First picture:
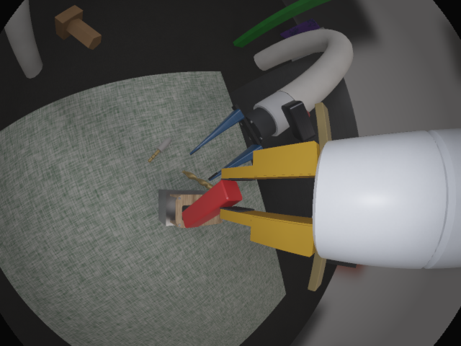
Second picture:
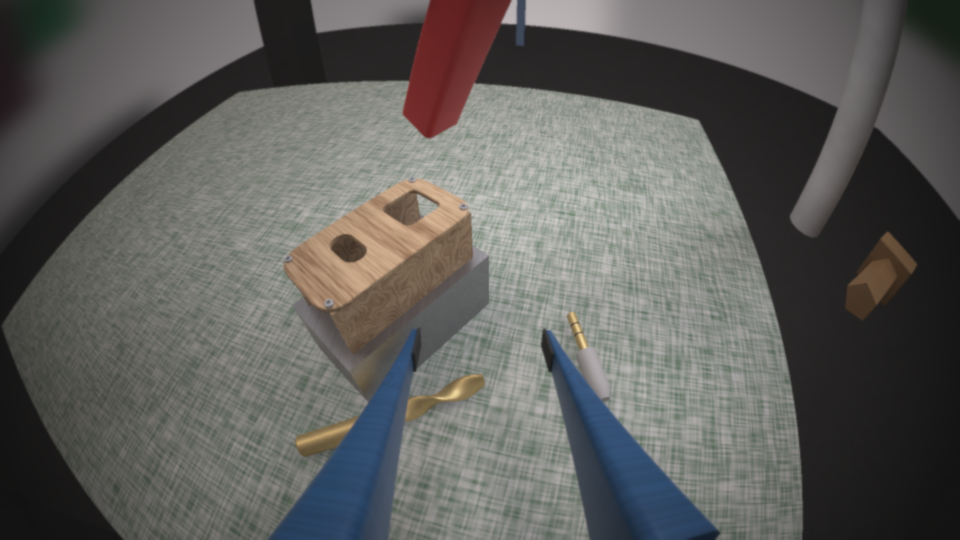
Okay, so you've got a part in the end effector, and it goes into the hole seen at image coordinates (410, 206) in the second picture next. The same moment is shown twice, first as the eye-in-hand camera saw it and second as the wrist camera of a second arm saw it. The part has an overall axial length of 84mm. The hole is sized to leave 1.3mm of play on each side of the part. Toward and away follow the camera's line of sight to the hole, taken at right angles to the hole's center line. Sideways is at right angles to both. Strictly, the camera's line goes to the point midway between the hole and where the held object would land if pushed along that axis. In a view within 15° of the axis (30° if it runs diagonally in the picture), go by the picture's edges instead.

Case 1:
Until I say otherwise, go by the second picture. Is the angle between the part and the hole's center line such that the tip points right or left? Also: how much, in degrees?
left, 14°

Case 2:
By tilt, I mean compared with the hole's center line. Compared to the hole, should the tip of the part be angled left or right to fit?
Right.

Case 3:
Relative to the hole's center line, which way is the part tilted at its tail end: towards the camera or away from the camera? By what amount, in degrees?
towards, 27°

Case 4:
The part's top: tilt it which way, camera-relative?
Away from the camera.

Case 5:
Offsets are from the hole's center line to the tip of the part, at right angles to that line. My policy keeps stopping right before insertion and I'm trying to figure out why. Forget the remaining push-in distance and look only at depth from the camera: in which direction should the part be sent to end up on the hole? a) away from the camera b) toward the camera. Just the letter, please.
b

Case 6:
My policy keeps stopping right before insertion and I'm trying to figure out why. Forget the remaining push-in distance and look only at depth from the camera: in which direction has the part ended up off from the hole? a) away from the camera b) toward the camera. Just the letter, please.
a

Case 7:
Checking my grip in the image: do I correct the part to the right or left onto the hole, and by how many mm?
Left, 15.6 mm

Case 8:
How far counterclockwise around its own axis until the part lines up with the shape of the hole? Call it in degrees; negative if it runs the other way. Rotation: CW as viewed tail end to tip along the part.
1
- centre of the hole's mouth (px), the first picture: (189, 212)
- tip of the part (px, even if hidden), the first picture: (190, 219)
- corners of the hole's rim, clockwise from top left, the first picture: (182, 205), (196, 205), (195, 219), (182, 221)
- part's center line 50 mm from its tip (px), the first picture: (212, 204)
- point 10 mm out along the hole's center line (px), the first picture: (192, 214)
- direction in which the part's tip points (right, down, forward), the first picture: [-0.63, 0.52, 0.57]
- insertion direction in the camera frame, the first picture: [-0.64, 0.04, 0.77]
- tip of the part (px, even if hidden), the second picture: (429, 118)
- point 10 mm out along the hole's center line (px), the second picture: (407, 190)
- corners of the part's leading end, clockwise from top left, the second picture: (402, 113), (432, 99), (456, 123), (427, 139)
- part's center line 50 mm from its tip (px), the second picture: (455, 41)
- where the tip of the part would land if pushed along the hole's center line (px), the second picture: (437, 188)
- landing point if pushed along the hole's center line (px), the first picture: (177, 214)

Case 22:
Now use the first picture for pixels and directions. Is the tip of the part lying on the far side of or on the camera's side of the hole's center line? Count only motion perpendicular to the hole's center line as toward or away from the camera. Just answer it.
camera's side

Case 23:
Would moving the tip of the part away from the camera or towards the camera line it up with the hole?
away
